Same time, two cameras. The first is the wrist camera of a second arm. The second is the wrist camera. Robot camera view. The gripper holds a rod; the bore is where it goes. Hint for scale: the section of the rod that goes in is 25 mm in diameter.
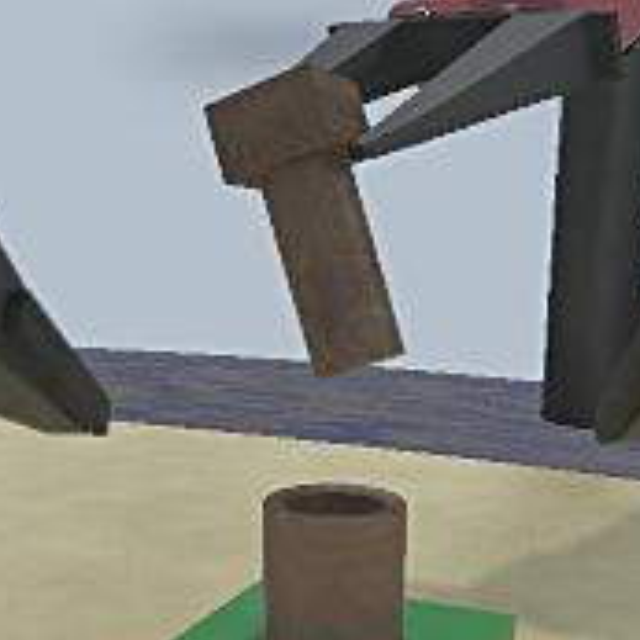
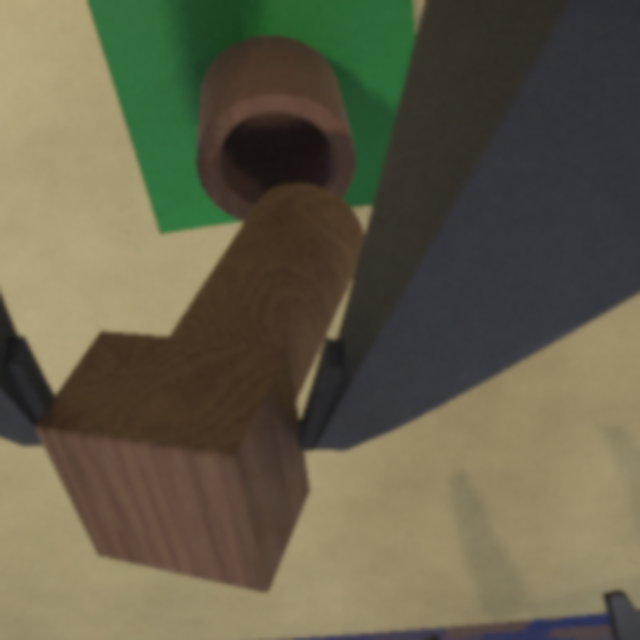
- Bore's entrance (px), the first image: (335, 500)
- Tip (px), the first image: (360, 366)
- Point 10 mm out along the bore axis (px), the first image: (335, 465)
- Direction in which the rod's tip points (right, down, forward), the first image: [0.27, 0.95, 0.17]
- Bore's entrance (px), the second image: (276, 164)
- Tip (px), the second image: (307, 233)
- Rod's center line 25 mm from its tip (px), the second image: (269, 301)
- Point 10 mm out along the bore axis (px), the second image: (277, 184)
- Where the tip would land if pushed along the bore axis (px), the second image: (297, 152)
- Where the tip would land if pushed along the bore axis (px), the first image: (357, 500)
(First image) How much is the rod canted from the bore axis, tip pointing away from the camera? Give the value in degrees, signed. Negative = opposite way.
-11
